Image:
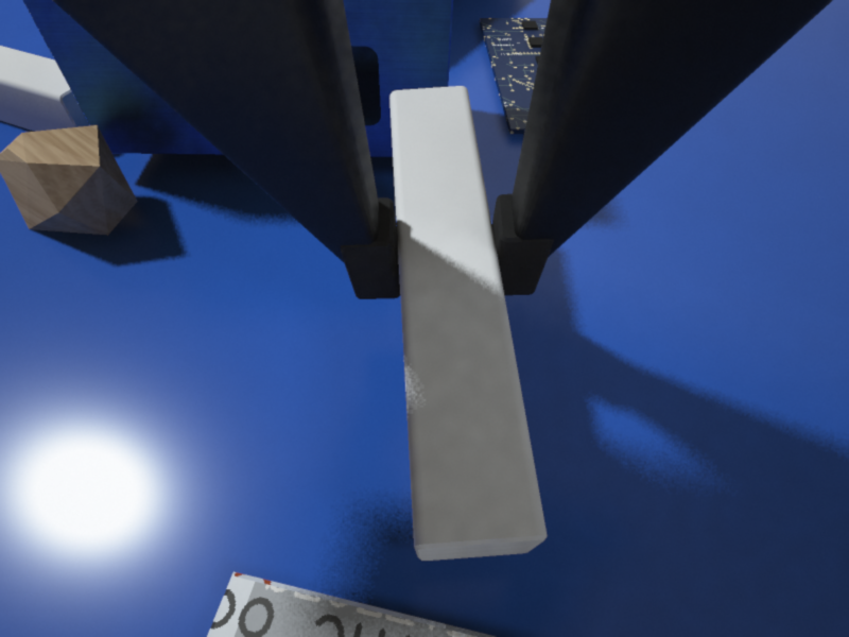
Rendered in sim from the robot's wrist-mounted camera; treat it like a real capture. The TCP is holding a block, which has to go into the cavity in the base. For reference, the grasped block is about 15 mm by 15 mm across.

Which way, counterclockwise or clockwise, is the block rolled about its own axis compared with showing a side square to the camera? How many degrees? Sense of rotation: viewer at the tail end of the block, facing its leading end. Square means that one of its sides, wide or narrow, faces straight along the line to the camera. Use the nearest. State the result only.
Clockwise, 4 degrees
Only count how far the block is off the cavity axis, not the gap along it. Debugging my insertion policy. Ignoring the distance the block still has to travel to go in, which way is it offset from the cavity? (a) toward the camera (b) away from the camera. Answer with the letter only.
a
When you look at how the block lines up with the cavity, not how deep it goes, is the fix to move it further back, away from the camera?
Yes
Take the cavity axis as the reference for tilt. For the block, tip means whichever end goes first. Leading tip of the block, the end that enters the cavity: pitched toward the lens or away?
Toward the lens
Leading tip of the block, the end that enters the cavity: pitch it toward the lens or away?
Away
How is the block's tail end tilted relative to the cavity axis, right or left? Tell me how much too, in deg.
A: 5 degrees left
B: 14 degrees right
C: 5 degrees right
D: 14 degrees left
C
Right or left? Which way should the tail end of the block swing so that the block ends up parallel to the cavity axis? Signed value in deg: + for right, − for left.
-5
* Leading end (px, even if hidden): (429, 120)
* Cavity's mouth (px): (339, 87)
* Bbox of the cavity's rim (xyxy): [291, 44, 381, 125]
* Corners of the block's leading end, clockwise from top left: (391, 91), (466, 86), (462, 146), (396, 151)
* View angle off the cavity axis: 28 degrees
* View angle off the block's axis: 38 degrees
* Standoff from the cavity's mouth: 13.8 mm
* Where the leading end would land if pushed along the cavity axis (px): (428, 86)
